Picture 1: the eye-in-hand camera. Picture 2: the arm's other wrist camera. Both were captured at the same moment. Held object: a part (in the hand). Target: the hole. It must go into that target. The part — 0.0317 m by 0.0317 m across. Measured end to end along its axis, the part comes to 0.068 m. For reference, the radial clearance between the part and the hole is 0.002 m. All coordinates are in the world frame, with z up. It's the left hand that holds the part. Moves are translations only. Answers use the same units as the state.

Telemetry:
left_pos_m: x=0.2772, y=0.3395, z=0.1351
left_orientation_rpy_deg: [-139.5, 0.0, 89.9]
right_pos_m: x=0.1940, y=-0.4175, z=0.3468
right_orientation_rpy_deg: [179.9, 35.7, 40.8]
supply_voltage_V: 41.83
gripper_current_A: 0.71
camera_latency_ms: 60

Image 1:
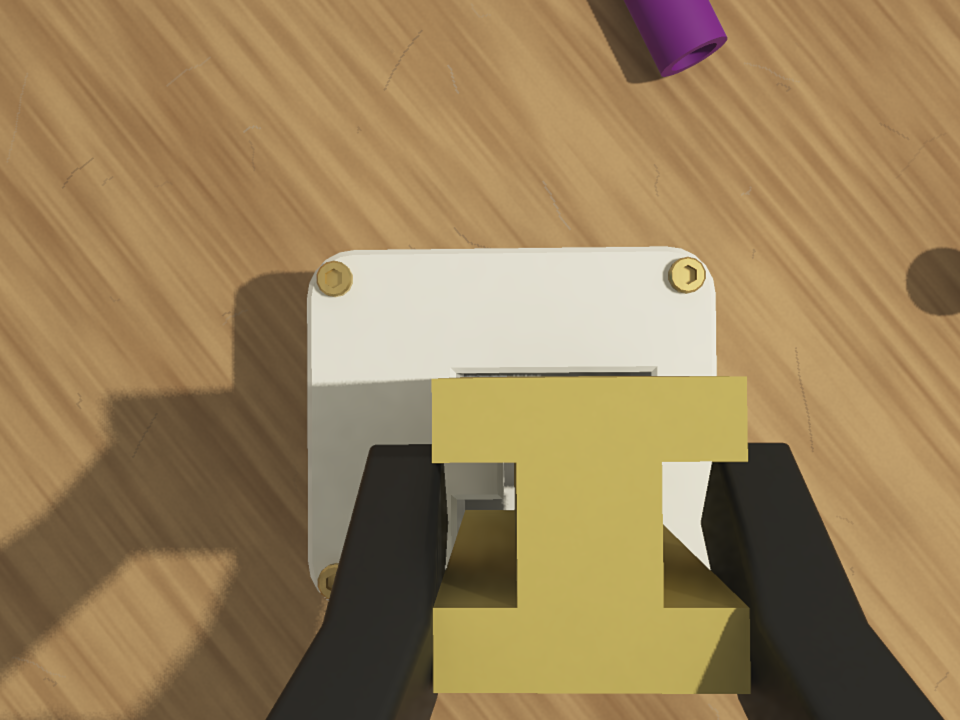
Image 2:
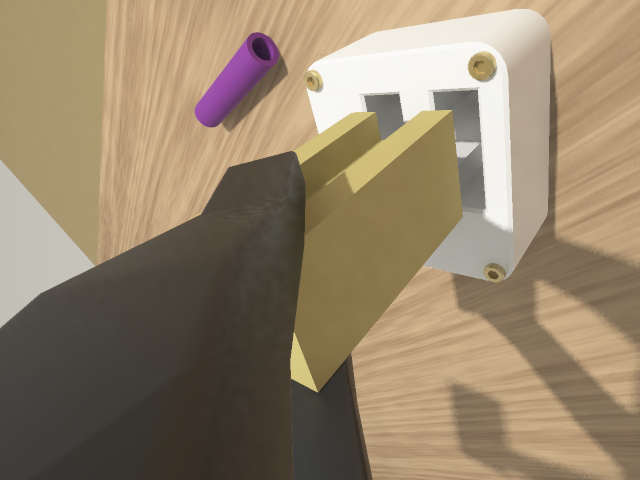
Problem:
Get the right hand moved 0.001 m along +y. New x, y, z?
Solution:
x=0.1940, y=-0.4165, z=0.3468
